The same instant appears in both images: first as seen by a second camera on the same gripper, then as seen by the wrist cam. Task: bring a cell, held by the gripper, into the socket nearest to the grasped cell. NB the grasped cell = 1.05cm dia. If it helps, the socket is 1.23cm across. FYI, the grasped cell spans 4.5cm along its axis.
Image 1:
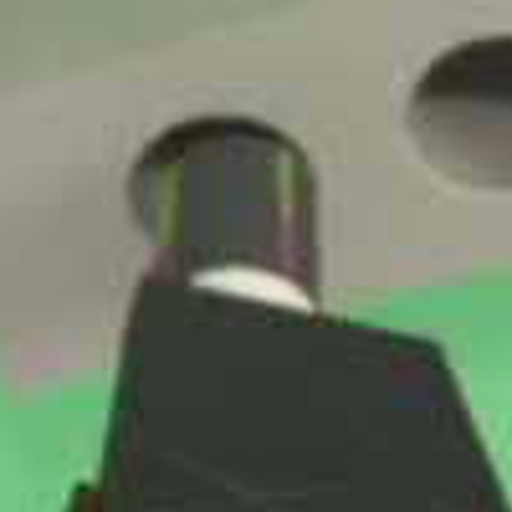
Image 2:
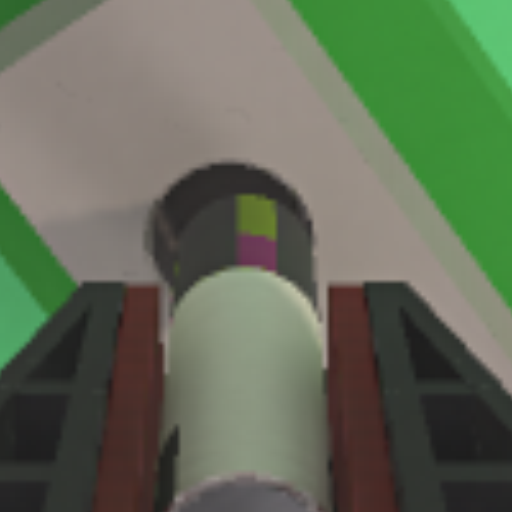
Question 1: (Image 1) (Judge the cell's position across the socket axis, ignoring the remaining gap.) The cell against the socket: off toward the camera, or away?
toward the camera

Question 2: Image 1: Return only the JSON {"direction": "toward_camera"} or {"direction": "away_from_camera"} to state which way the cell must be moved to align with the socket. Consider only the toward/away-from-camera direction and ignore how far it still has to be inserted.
{"direction": "away_from_camera"}

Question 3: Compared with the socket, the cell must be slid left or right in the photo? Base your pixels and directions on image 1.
Left

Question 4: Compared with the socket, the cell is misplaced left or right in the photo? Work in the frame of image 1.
Right
